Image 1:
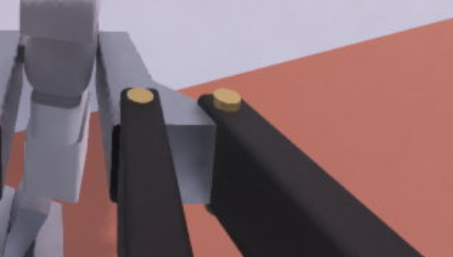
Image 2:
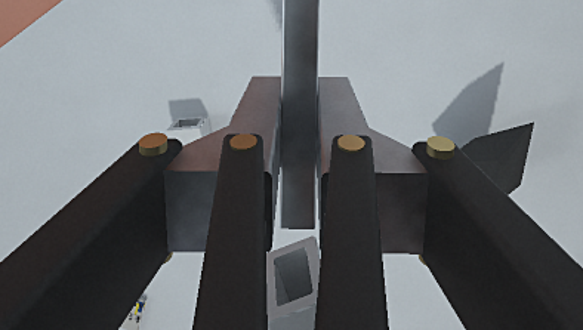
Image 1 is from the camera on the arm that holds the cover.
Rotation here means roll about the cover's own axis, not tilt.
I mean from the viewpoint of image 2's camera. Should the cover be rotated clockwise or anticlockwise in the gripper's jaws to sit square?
clockwise

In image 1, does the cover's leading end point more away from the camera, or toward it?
away
